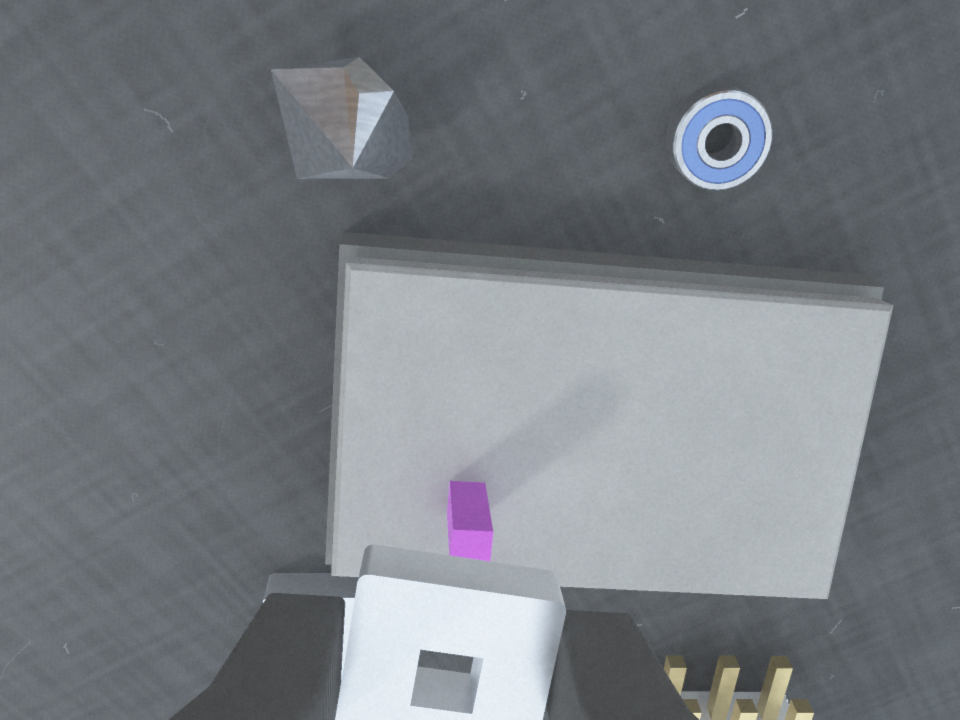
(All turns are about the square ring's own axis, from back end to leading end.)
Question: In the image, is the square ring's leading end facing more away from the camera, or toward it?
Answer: Away
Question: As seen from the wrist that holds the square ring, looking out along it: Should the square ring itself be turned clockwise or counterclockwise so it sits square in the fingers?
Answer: Counterclockwise
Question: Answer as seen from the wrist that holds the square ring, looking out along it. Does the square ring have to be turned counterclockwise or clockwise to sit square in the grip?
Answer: Counterclockwise
